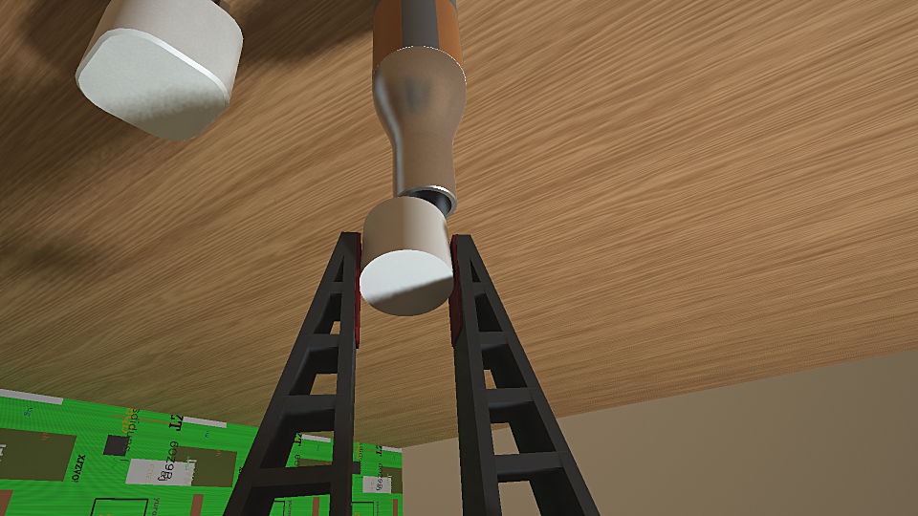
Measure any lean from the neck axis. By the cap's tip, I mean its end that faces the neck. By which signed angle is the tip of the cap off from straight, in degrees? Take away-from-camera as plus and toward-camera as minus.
+17°
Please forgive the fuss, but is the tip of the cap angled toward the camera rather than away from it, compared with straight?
No
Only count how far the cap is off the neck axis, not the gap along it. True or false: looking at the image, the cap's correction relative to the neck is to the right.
True
